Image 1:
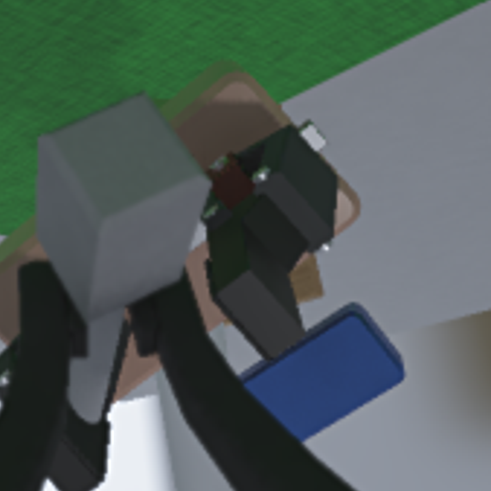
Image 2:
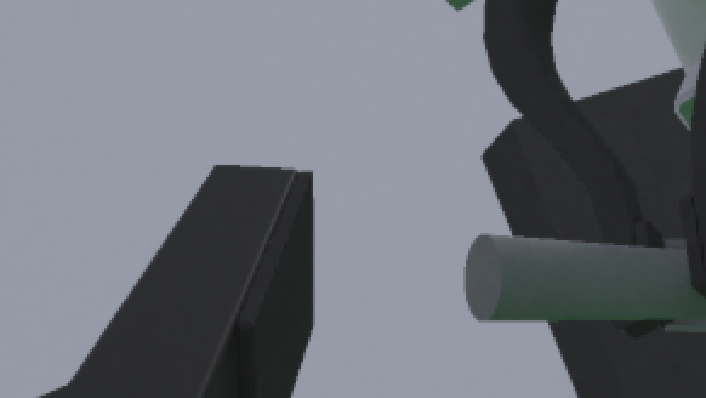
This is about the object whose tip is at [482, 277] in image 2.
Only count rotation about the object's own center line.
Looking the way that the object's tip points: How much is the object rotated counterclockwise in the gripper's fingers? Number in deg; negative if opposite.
25
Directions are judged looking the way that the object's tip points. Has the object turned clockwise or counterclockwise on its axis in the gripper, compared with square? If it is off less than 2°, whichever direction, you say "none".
Counterclockwise
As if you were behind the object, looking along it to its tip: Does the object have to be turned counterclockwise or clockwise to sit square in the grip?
Clockwise
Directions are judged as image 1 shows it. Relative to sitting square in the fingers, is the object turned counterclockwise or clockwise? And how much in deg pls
25° counterclockwise
